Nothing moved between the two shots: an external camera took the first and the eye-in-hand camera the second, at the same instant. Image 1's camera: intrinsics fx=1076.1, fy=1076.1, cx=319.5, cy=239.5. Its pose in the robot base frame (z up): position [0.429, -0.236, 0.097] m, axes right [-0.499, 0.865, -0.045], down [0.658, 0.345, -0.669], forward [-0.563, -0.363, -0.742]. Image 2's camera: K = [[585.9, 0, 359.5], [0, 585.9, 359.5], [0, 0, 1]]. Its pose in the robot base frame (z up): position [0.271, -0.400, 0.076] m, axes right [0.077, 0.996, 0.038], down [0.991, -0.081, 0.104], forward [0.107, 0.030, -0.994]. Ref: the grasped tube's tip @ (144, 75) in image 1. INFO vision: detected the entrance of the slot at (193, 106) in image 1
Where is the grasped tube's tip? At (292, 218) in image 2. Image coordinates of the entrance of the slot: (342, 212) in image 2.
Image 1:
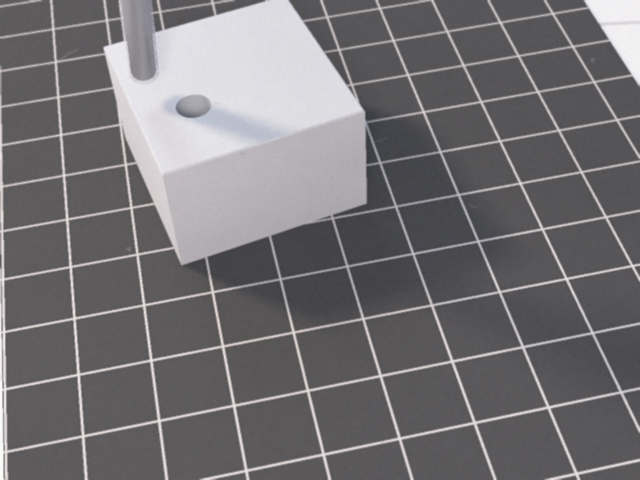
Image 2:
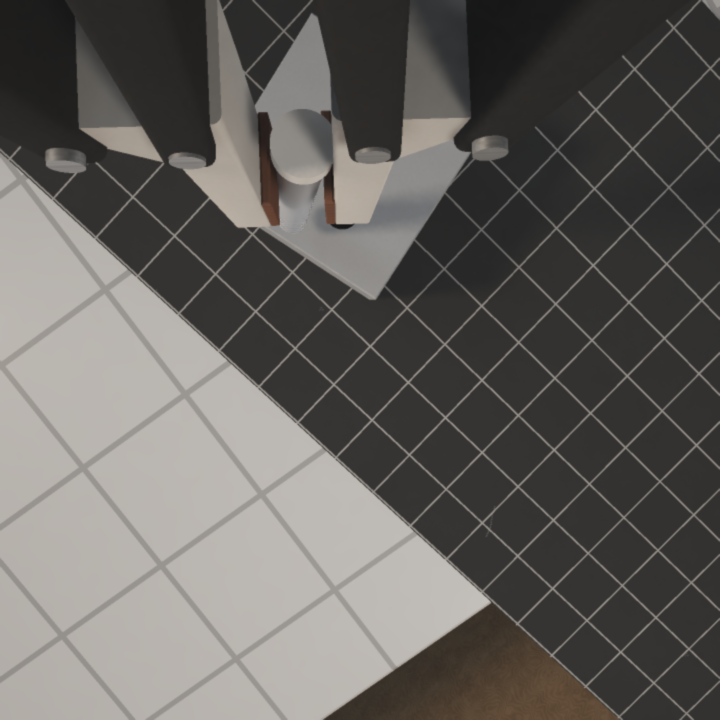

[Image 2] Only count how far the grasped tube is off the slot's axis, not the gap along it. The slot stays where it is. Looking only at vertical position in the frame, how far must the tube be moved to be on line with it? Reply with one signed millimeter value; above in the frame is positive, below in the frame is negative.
+3 mm
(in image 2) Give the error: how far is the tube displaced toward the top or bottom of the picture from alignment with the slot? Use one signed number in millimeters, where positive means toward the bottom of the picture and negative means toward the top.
+3 mm
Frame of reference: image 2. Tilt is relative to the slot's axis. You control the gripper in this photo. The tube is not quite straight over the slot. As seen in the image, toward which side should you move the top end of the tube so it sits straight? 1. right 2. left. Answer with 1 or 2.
2
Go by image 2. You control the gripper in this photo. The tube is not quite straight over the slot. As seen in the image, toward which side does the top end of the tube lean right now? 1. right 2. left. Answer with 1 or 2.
1
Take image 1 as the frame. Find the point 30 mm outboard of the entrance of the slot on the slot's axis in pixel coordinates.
(179, 22)
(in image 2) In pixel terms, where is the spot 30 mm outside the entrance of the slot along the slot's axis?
(343, 195)
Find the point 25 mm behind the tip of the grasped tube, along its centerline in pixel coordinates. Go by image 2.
(294, 205)
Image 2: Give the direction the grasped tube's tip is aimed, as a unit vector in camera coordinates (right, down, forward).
[-0.14, -0.10, 0.99]
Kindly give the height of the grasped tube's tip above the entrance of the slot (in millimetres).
7
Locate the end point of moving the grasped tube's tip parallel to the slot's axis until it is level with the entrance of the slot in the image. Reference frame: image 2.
(294, 222)
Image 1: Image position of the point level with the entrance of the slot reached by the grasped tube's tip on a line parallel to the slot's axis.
(148, 94)
